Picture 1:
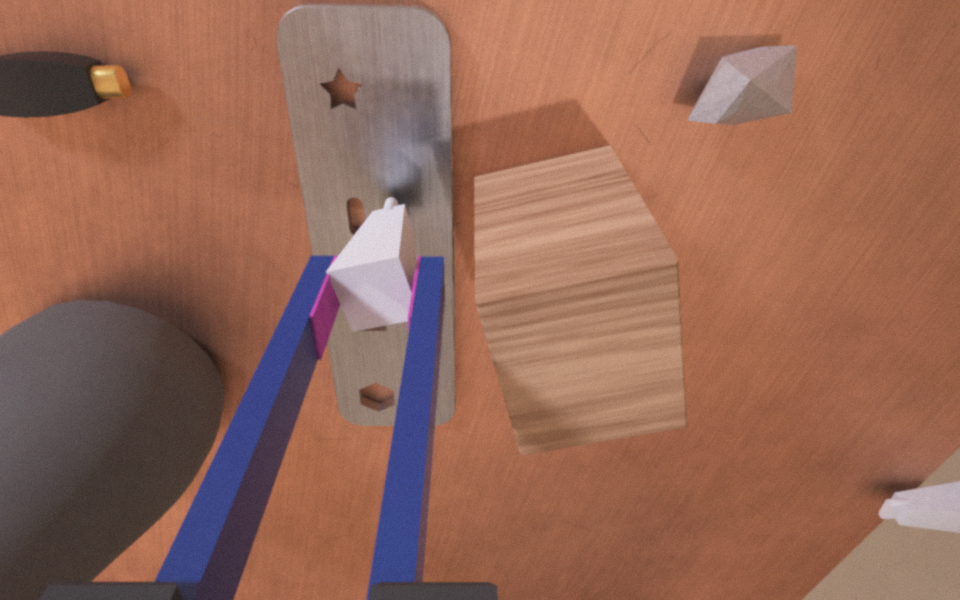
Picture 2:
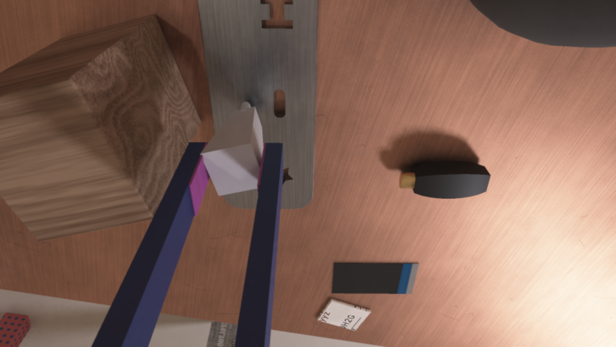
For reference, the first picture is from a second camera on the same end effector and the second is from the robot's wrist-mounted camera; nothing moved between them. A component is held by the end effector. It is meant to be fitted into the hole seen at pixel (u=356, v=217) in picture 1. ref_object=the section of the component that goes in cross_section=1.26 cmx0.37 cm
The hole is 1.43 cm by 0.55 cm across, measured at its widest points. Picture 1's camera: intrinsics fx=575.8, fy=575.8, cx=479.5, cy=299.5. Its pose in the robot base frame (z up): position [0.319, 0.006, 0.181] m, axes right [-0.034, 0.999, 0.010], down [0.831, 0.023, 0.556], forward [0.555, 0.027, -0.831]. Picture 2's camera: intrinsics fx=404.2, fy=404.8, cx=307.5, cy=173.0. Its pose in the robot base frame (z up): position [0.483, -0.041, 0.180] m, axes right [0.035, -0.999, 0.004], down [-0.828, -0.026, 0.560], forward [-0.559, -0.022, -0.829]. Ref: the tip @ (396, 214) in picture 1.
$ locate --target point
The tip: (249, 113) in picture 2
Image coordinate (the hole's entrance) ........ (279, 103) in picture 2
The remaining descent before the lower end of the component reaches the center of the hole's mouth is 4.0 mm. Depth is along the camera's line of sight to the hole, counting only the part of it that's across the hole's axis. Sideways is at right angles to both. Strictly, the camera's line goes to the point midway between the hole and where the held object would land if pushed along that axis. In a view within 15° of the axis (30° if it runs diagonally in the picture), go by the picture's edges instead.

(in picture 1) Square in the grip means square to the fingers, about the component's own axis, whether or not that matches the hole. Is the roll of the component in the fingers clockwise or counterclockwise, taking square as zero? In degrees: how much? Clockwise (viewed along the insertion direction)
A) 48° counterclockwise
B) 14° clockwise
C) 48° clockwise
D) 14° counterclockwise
D

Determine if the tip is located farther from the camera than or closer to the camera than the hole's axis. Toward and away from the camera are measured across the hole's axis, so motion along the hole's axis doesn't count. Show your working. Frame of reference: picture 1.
Picture 1: tip at (396, 214), hole at (356, 217)
Picture 2: tip at (249, 113), hole at (279, 103)
Let g be the gap along the axis, d the offset away from picture 1's camera, and s the offset to the right in picture 1
s ≈ 11.9 mm
In picture 1 it looks -5.7 mm out along the axis: 0.47 g + 0.88 d - 0.06 s = -5.7
In picture 2 it looks 6.3 mm out along the axis: 0.42 g - 0.89 d - 0.2 s = 6.3
Solving: g = 4.1 mm, d = -7.8 mm
Answer: closer

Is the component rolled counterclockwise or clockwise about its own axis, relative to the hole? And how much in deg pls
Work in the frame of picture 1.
14° counterclockwise
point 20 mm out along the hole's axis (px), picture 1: (345, 246)
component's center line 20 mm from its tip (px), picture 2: (243, 134)
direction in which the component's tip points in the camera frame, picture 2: [-0.01, -0.56, 0.83]
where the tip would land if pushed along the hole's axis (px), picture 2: (250, 109)
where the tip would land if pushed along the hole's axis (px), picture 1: (397, 209)

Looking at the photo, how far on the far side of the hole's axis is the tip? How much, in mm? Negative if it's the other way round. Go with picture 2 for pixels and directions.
6.1

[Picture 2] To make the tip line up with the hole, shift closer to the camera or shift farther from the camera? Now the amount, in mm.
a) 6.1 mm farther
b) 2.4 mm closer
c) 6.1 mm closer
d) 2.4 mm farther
c
